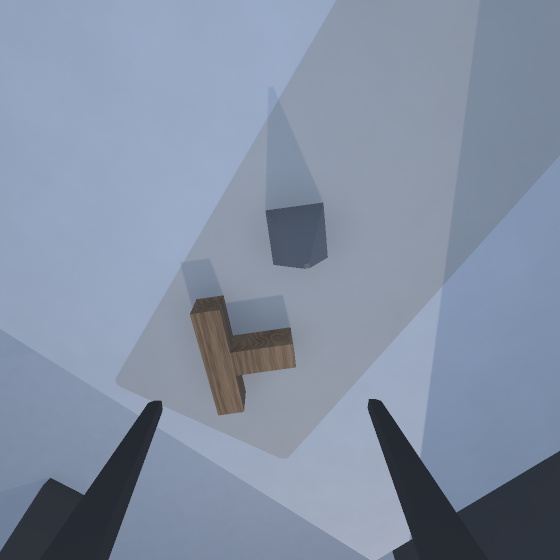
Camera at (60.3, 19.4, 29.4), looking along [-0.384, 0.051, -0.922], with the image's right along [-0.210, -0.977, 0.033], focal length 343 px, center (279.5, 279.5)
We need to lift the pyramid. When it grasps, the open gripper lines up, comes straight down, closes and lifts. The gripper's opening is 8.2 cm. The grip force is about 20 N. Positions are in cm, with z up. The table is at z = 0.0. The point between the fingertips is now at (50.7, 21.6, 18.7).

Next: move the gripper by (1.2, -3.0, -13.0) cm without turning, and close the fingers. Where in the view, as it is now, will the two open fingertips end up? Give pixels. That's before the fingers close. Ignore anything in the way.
(246, 255) and (358, 256)

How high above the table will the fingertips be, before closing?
5.7 cm

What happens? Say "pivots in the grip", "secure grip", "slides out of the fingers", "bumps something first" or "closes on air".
secure grip

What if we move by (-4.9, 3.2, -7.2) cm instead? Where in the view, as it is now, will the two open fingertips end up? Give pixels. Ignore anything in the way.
(172, 390) and (298, 389)

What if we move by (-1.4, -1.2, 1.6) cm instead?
(194, 458) and (415, 455)
